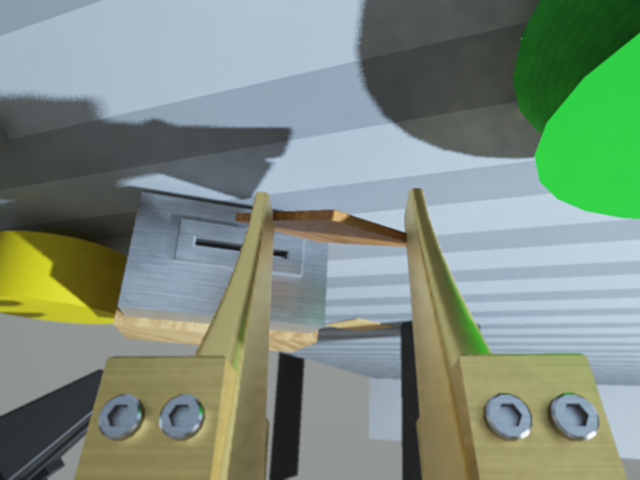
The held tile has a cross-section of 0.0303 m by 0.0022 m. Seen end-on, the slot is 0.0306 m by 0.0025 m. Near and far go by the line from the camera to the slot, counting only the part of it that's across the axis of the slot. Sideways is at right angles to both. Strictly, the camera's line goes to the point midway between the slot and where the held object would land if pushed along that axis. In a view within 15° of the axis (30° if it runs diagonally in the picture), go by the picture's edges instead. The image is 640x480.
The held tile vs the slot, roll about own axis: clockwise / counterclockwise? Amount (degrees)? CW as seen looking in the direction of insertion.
Counterclockwise, 1°
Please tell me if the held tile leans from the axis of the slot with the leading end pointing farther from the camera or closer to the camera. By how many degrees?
Farther, 7°
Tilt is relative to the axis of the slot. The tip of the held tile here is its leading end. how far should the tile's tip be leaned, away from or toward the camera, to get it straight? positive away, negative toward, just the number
-7°
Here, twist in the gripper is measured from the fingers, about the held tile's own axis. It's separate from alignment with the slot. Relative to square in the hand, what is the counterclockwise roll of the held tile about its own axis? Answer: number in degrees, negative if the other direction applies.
-14
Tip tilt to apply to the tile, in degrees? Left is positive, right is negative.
-28°
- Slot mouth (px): x=242, y=247
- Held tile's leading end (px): x=280, y=228
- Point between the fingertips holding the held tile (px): x=338, y=205
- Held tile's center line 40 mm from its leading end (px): x=381, y=230
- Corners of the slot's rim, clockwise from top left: x=195, y=237, x=287, y=250, x=287, y=257, x=194, y=244
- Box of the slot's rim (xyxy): [194, 237, 287, 257]
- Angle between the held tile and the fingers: 64°
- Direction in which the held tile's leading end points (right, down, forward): [-0.63, -0.03, 0.78]
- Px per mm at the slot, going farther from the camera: 2.9
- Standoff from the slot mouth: 22.2 mm
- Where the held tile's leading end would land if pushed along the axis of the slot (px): x=267, y=251
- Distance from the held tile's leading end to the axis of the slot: 8.2 mm
